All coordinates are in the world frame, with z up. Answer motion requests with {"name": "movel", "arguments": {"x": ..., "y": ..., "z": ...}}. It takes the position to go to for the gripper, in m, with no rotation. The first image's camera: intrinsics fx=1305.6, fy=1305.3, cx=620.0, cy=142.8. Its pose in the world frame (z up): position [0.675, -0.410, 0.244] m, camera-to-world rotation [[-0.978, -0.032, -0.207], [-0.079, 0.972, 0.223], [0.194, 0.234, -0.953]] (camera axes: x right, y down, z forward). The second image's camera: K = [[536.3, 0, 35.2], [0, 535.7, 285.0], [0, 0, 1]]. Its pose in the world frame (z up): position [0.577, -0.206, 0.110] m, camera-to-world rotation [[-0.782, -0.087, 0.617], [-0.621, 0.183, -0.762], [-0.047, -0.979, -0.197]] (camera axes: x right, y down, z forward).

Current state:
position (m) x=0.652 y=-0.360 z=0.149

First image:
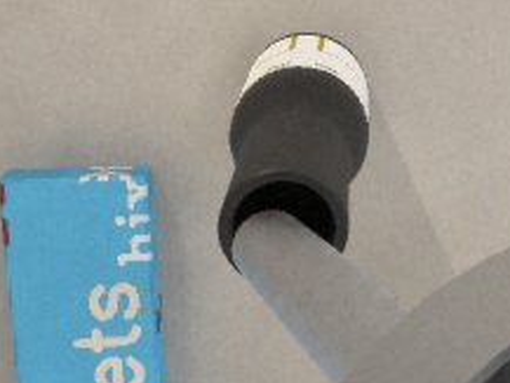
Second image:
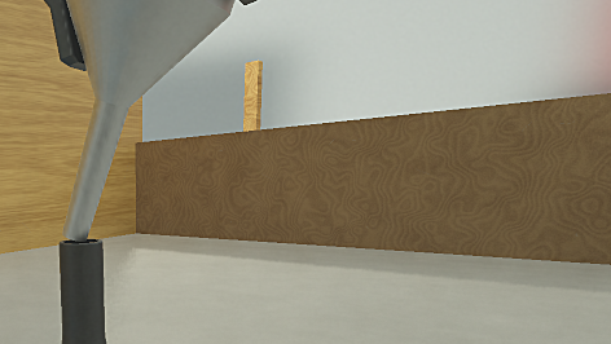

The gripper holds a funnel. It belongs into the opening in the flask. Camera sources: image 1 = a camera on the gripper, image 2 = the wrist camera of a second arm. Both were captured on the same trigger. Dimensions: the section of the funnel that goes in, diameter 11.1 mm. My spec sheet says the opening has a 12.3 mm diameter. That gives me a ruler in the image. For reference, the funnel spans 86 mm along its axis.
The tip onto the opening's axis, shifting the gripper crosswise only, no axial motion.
{"name": "movel", "arguments": {"x": 0.650, "y": -0.362, "z": 0.149}}
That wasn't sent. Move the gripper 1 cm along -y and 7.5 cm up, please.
{"name": "movel", "arguments": {"x": 0.652, "y": -0.370, "z": 0.224}}
